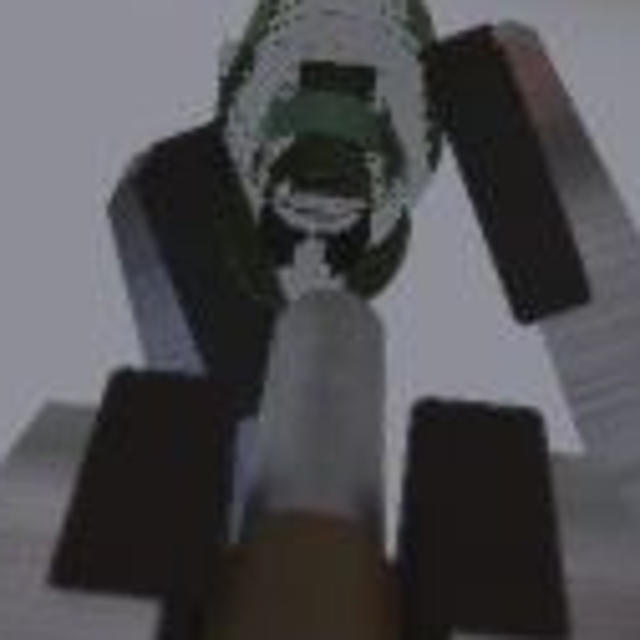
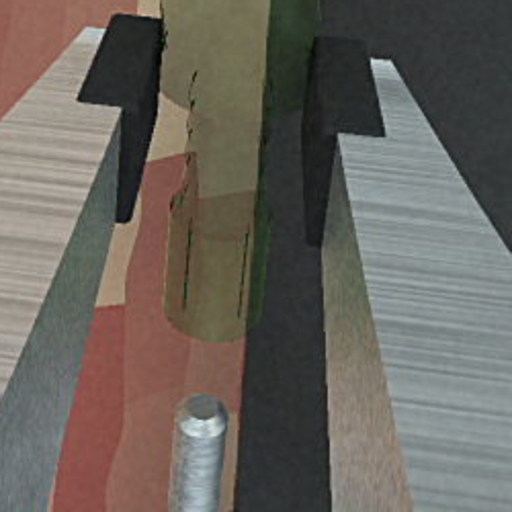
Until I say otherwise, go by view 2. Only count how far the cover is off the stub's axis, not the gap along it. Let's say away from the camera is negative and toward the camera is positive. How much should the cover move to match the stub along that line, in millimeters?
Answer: +3.5 mm
